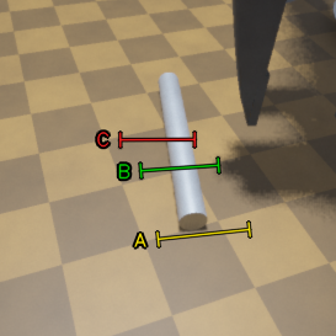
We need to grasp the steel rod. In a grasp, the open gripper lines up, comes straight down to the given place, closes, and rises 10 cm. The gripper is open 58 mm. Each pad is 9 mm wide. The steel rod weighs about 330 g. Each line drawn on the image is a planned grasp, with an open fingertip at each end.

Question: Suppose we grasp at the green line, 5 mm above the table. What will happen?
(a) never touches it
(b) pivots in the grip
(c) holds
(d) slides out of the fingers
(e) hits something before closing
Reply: c
